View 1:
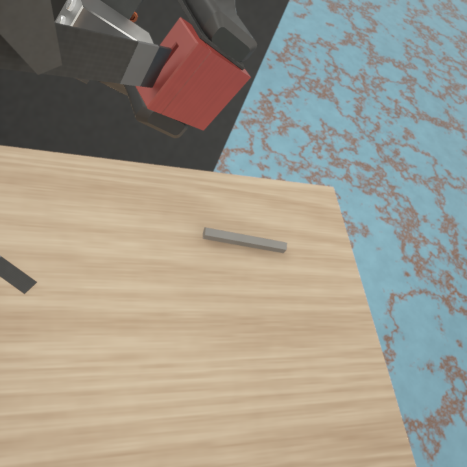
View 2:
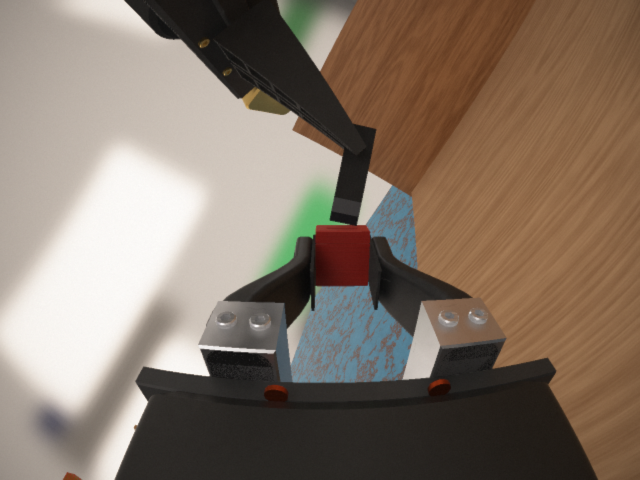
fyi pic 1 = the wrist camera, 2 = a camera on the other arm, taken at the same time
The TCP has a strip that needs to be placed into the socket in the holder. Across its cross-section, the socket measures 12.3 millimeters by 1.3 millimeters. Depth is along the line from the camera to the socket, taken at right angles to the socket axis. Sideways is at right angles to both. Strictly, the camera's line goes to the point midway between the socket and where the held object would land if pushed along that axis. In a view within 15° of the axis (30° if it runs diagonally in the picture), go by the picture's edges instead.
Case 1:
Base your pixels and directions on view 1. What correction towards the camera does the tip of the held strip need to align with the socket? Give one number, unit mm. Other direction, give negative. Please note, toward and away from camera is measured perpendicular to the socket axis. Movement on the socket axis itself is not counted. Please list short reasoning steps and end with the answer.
View 1: tip at (161,68), socket at (162,63)
View 2: tip at (343,223), socket at (342,227)
Let g be the gap along the axis, d the offset away from view 1's camera, and s the offset downward in view 1
s ≈ 1.3 mm
In view 1 it looks -0.1 mm out along the axis: 0.78 g + 0.62 d = -0.1
In view 2 it looks 1.9 mm out along the axis: 0.98 g - 0.2 d + 0.09 s = 1.9
Solving: g = 1.4 mm, d = -1.9 mm
Answer: -1.9

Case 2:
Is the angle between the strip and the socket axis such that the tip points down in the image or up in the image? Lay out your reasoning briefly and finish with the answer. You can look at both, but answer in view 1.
Tip at (161,68)
20 mm back along its center line: (89,56)
If it were straight, that would be at (93,33)
The difference has a component of 21.9 px down in the image
At about 4.76 px/mm, that's 21.9 / 4.76 = 4.6 mm
Its tail end leans asin(4.6 / 20) = 13° that way, so its tip points up in the image
Answer: up
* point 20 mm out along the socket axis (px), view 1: (96,28)
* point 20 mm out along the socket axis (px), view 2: (342,179)
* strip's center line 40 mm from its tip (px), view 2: (362,130)
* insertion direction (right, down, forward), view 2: [0.01, 0.97, 0.26]
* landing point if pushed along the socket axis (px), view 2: (342,226)
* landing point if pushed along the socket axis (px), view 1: (165,70)

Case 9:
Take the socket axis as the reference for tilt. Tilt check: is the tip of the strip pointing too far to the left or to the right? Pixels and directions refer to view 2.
left

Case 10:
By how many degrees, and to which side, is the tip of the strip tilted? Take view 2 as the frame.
11° to the left
